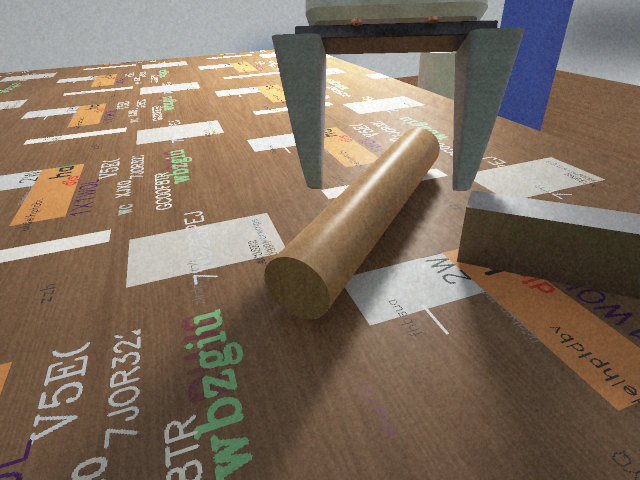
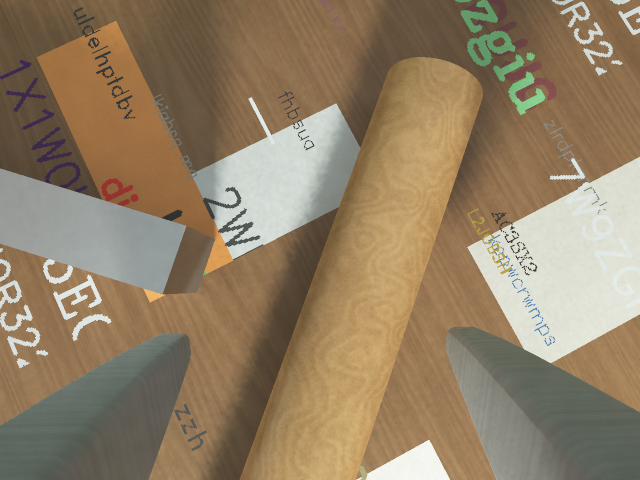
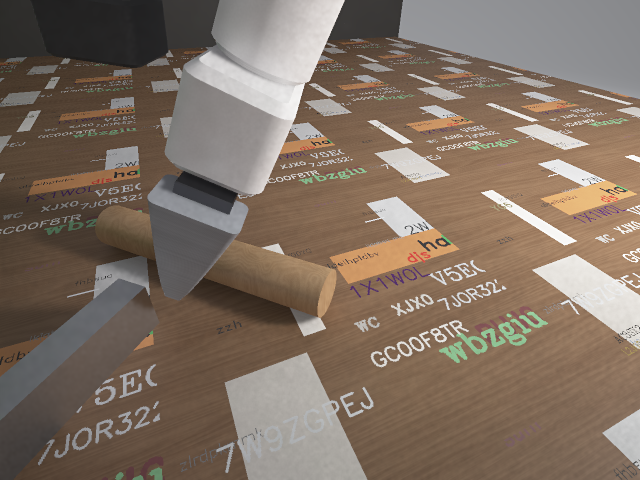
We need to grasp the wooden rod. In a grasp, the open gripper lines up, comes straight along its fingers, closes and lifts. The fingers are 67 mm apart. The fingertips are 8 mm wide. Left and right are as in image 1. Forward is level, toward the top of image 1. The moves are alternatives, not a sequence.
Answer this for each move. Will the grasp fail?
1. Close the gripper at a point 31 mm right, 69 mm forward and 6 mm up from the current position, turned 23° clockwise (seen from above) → Yes
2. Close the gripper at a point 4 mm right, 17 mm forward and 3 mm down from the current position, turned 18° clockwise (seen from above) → No
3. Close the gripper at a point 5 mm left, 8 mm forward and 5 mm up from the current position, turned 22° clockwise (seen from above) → Yes
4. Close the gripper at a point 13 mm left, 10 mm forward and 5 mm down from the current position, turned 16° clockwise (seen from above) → No
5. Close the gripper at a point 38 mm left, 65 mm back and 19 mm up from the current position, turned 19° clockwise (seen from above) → Yes
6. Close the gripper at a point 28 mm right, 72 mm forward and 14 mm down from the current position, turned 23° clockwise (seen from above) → No
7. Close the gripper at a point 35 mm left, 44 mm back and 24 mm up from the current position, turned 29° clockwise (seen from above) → Yes
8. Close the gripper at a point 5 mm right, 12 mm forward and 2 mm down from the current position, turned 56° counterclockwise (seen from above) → Yes
